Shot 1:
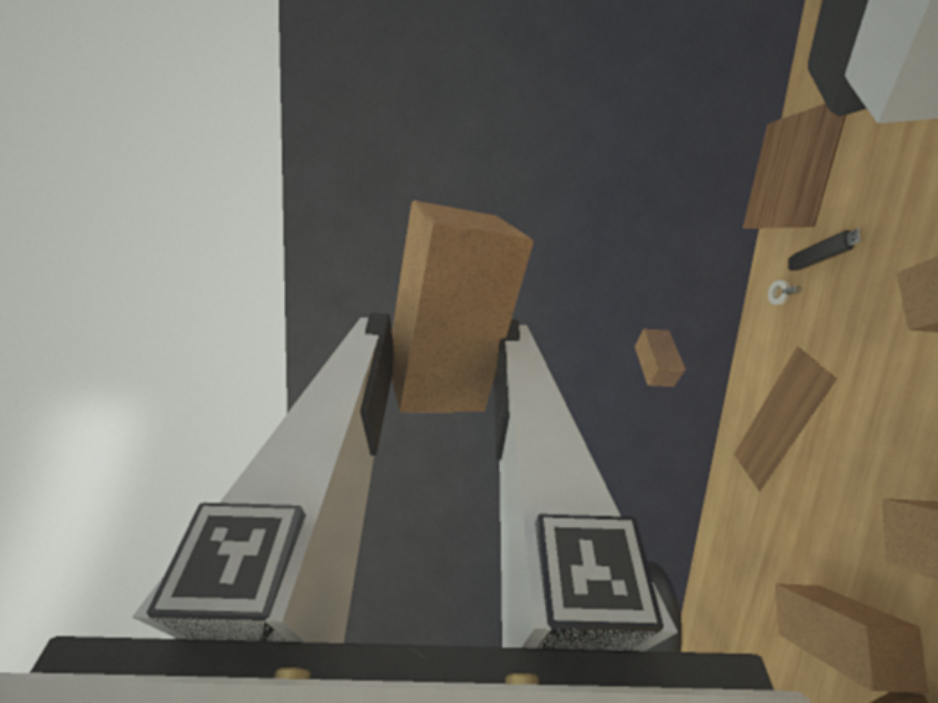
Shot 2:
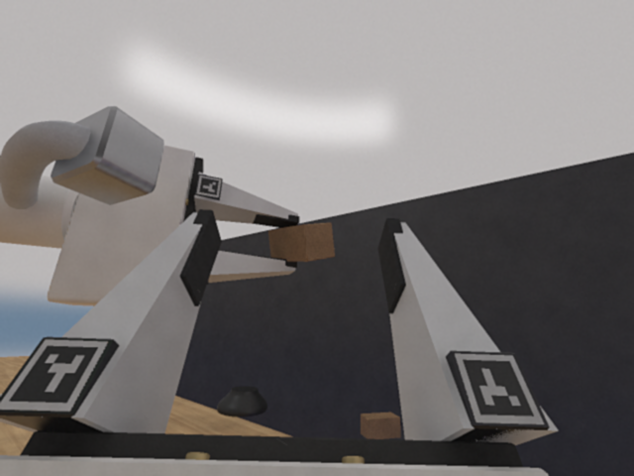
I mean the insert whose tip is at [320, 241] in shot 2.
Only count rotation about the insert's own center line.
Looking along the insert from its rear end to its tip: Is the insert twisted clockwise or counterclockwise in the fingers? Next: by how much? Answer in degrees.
clockwise, 18°
